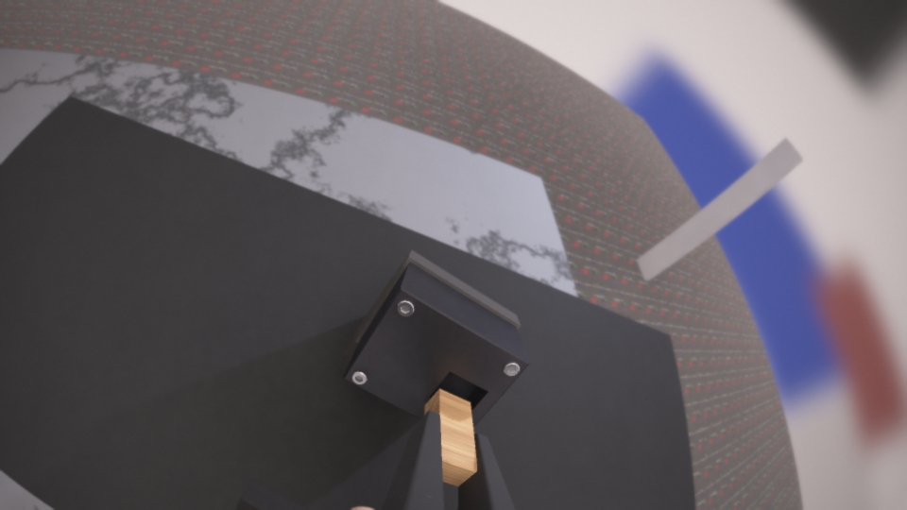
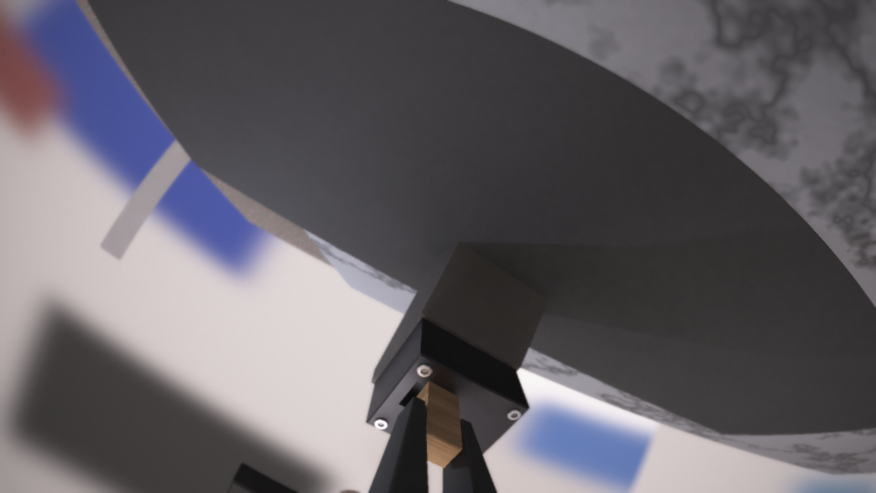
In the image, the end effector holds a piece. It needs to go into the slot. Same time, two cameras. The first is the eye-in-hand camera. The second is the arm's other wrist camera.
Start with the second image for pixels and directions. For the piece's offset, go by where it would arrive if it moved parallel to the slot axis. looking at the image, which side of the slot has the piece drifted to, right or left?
right

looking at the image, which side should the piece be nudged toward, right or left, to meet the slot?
left

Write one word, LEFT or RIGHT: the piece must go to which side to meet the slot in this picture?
LEFT

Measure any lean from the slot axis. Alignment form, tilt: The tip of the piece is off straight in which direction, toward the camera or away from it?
The tip is off straight by 6° away from the camera.

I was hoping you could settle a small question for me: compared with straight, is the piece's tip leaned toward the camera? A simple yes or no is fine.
No

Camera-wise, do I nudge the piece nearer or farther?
farther
